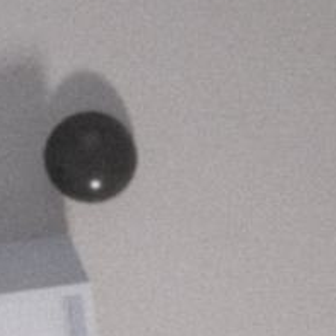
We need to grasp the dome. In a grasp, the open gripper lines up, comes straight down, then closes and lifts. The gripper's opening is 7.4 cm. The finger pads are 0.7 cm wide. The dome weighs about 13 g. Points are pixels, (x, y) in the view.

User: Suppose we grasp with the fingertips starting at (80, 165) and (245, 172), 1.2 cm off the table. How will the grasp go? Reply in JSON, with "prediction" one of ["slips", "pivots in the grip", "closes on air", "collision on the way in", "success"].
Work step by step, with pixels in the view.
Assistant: Way in: a finger hits the dome at (83, 165).
Answer: {"prediction": "collision on the way in"}
